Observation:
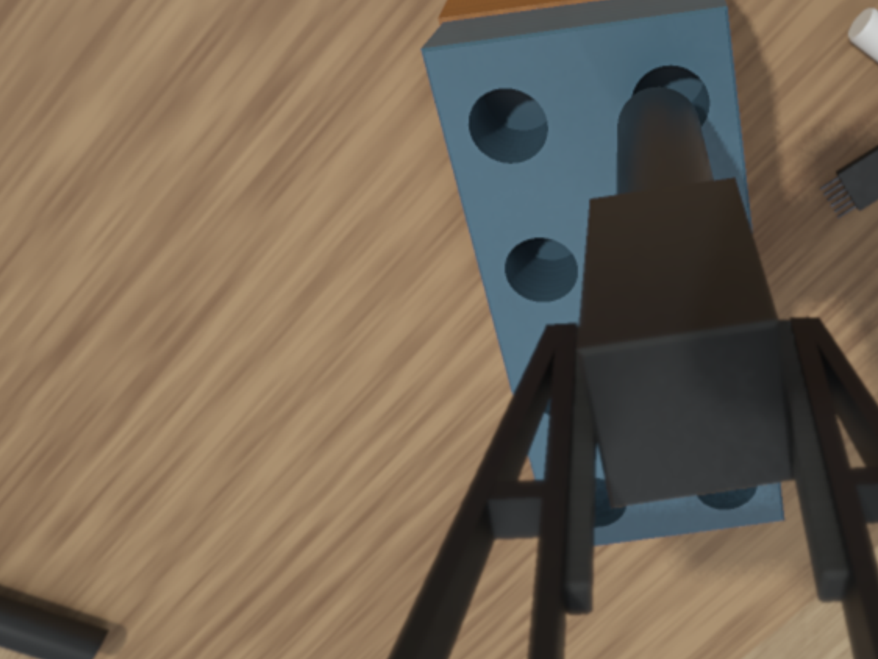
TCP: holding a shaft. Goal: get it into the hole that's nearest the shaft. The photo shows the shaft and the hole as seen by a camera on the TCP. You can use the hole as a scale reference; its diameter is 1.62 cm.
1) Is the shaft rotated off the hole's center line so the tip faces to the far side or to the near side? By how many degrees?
1° to the far side
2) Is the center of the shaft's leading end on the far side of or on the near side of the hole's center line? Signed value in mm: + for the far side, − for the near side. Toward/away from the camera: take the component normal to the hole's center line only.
0
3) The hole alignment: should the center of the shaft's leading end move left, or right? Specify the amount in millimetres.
3 mm right
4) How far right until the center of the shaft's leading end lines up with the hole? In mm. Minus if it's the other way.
3
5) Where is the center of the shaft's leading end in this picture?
[658, 127]
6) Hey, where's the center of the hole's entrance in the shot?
[670, 104]
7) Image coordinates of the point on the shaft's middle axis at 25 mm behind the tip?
[663, 172]
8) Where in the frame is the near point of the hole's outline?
[668, 65]
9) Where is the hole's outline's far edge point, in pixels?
[672, 141]
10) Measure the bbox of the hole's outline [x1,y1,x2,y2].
[630, 65, 709, 141]
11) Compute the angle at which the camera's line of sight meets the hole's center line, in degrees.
17
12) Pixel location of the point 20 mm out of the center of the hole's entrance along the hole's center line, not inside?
[673, 136]
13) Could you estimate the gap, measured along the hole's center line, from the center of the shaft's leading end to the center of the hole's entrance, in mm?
13
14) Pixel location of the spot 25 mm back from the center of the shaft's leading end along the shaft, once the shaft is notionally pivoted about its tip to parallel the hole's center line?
[660, 174]
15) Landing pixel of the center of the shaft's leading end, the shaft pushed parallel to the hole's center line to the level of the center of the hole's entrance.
[657, 107]
